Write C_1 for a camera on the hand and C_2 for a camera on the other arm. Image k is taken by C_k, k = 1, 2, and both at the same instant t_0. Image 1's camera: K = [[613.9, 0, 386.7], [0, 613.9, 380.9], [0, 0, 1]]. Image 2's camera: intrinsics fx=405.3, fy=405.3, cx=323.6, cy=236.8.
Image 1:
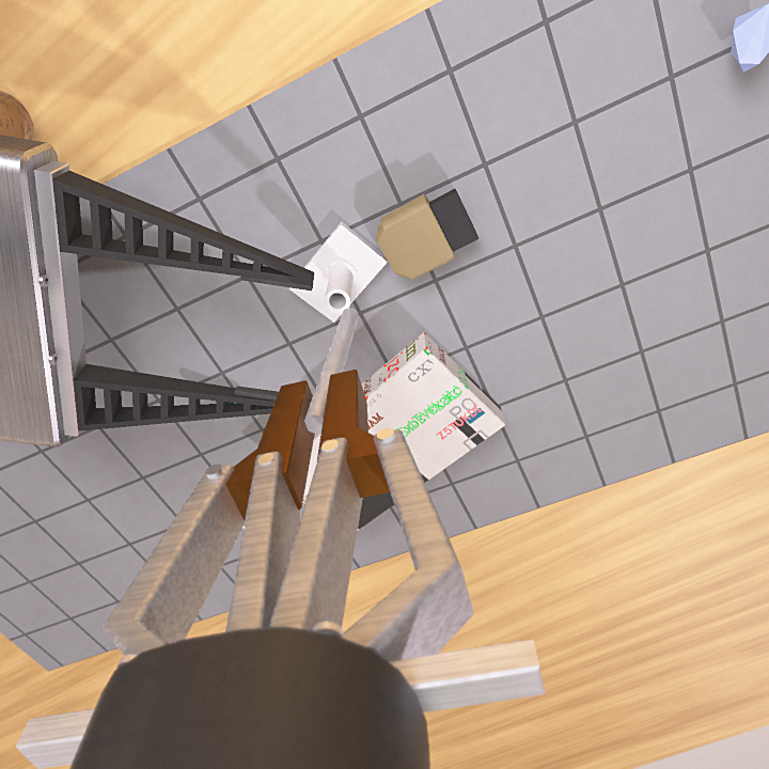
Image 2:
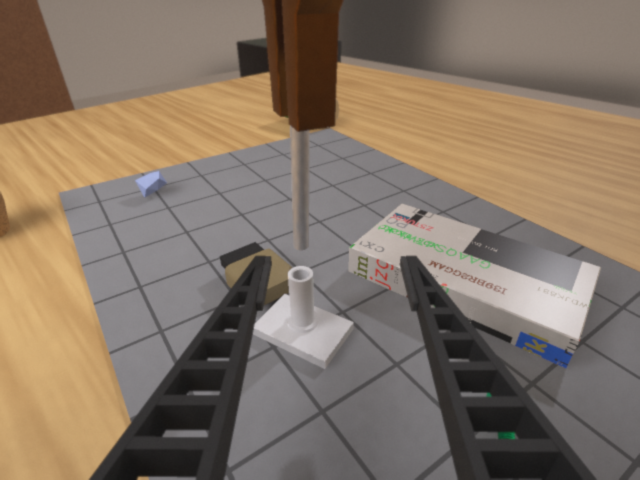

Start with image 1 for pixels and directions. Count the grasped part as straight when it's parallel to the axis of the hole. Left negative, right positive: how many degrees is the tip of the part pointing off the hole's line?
5°
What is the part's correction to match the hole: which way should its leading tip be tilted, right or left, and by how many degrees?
Left, 5 degrees
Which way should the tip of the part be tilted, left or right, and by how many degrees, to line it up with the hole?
Left, 5 degrees
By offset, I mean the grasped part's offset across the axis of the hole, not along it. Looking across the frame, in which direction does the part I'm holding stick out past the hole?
To the right.
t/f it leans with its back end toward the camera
false
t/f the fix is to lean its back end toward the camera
true
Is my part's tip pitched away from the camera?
No.
